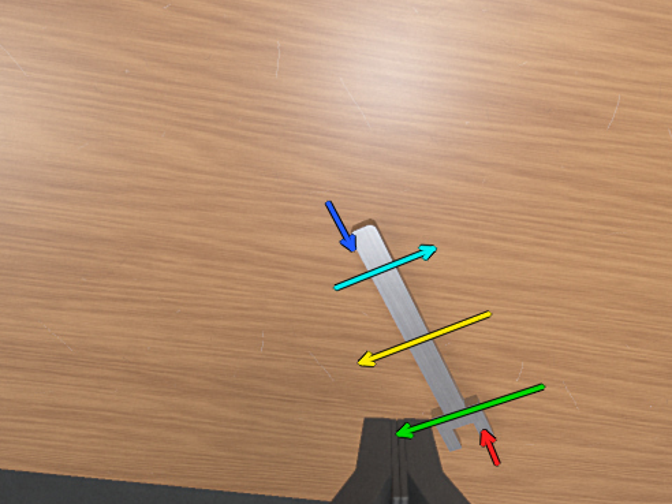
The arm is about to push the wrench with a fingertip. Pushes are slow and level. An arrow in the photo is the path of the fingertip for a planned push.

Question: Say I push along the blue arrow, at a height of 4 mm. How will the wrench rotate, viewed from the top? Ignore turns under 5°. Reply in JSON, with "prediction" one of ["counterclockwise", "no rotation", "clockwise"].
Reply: {"prediction": "no rotation"}
